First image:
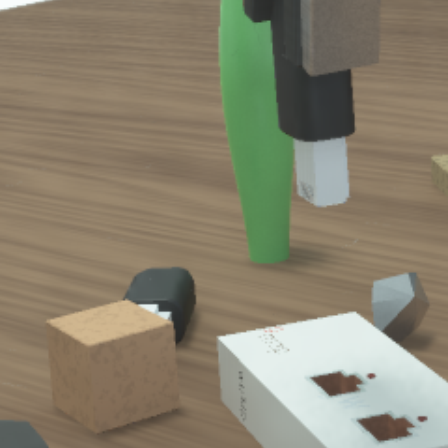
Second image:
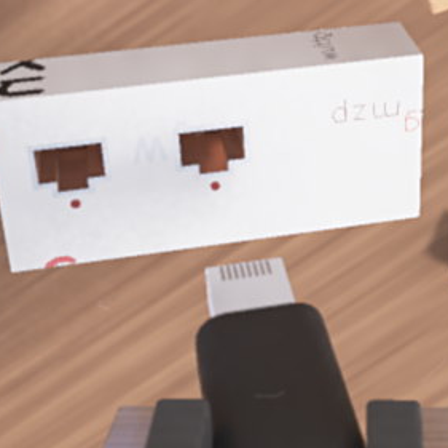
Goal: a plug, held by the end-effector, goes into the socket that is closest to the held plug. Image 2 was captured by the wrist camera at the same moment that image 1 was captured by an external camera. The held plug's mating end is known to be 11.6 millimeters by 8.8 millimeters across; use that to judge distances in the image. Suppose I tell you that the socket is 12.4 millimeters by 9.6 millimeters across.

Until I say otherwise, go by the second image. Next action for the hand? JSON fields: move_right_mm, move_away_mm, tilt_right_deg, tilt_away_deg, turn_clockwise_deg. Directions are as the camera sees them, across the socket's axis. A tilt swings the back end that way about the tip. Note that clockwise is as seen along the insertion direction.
{"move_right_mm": -0.1, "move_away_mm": 0.3, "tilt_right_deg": 0, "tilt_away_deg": 0, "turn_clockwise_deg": 0}
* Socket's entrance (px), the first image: (335, 383)
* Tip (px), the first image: (321, 199)
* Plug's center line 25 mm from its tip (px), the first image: (313, 86)
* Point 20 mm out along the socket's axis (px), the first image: (329, 297)
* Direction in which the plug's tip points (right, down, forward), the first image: [0.08, 0.98, 0.15]
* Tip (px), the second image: (244, 279)
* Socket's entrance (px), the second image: (212, 146)
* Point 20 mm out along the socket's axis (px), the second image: (225, 203)
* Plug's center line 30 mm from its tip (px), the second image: (278, 419)
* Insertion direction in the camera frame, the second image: [-0.20, -0.42, 0.88]
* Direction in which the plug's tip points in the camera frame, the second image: [-0.21, -0.41, 0.89]
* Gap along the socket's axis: 42 mm
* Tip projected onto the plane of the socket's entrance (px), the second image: (212, 144)
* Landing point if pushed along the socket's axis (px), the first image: (333, 384)
